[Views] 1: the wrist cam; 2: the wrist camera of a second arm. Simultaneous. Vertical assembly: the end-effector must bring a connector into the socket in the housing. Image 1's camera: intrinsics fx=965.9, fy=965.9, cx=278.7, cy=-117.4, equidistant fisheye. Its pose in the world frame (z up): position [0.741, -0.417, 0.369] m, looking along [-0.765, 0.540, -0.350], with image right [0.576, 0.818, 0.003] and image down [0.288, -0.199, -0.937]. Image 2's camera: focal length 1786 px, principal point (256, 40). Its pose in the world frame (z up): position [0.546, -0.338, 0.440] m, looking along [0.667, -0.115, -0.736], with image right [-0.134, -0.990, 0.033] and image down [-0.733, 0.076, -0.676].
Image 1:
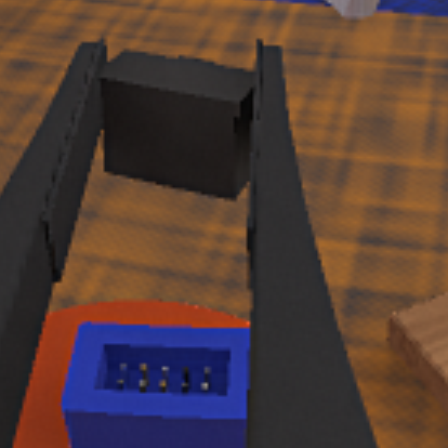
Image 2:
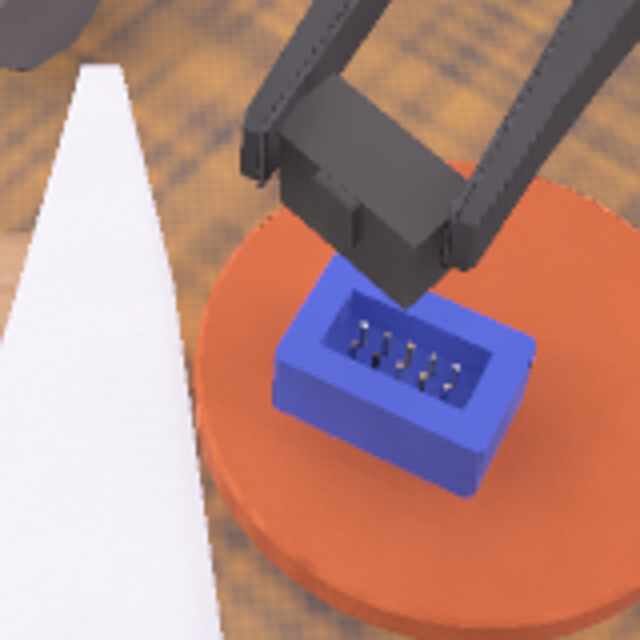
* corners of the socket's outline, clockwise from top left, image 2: (352, 288), (494, 352), (463, 411), (319, 344)

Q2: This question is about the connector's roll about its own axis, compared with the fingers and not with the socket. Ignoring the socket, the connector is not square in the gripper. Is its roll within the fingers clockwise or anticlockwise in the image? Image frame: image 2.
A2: Clockwise

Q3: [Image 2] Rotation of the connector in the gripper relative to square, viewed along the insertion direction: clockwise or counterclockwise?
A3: Clockwise
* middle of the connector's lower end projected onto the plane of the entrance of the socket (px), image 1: (193, 330)
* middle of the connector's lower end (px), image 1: (181, 172)
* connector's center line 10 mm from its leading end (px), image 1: (179, 104)
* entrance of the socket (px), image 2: (406, 348)

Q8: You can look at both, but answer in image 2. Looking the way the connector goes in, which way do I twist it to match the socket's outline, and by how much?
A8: Counterclockwise, 19°
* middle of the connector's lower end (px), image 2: (370, 231)
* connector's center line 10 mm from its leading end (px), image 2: (372, 179)
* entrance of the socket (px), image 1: (163, 369)
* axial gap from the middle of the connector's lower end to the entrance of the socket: 30.0 mm

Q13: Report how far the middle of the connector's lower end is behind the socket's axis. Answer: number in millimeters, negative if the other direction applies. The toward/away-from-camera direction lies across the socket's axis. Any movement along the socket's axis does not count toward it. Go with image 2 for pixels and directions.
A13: -6.6

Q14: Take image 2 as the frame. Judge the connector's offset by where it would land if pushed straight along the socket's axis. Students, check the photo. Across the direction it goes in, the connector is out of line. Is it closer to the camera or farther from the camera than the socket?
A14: Closer
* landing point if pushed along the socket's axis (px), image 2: (349, 387)

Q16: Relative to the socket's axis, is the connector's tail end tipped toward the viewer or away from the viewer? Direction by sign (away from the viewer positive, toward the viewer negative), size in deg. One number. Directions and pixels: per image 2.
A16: -6

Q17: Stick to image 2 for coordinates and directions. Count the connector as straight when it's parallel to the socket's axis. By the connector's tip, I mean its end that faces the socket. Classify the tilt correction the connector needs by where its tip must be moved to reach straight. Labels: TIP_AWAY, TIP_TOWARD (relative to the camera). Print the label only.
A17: TIP_TOWARD
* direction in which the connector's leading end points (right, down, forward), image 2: [0.03, 0.60, 0.80]
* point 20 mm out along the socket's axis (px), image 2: (424, 247)
